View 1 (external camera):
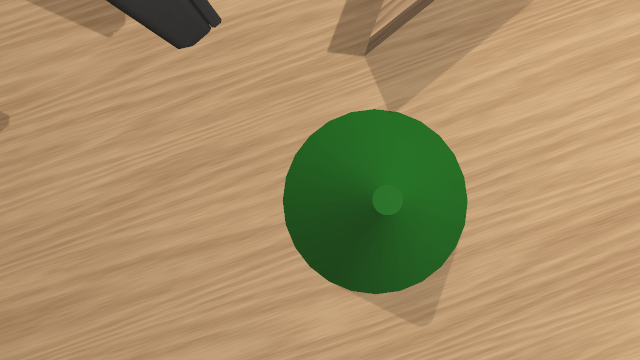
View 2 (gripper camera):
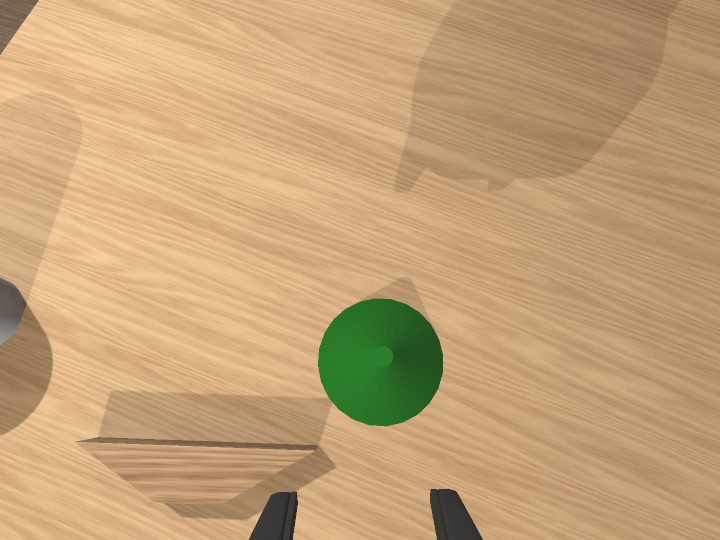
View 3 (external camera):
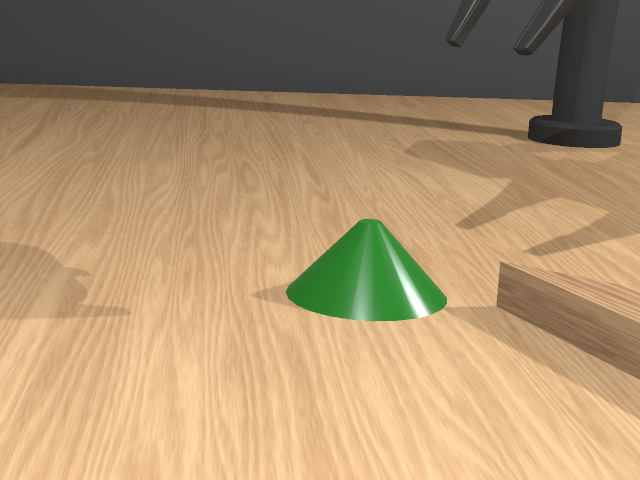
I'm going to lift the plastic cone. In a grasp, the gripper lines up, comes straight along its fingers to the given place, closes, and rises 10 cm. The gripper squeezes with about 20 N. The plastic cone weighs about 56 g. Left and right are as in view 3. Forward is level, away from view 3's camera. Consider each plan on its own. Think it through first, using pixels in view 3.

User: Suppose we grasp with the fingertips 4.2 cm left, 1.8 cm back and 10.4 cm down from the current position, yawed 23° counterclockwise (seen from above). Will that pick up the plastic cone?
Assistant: Open fingertips: (345, 263) and (422, 282)
Their height above the table: 1.2 cm
Way in: a finger hits the plastic cone at (357, 239).
Answer: No

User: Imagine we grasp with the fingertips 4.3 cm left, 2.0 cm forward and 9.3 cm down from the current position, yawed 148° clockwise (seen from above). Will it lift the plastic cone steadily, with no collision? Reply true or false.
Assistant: Open fingertips: (339, 224) and (416, 237)
Their height above the table: 2.3 cm
Way in: clear.
Between the pads: nothing. They close 0.9 cm to the side of it.
Answer: false
